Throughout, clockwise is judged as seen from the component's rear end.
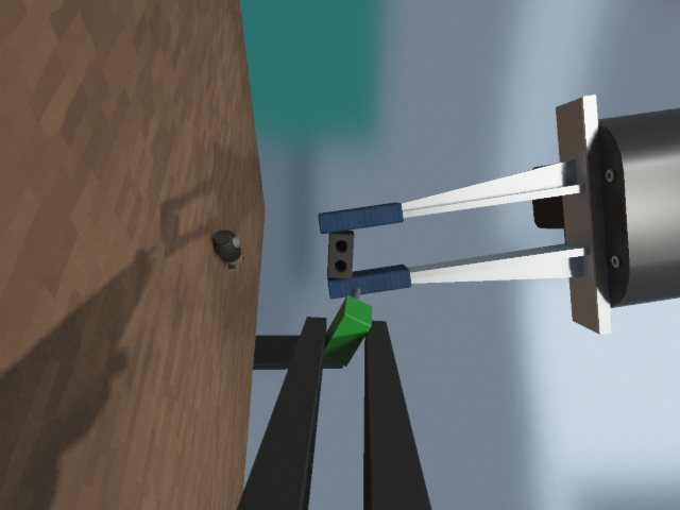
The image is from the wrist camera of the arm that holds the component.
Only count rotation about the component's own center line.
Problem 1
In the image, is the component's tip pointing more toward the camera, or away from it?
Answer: Away

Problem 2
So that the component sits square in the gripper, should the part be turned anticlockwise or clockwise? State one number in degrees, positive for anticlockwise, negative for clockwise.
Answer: 23
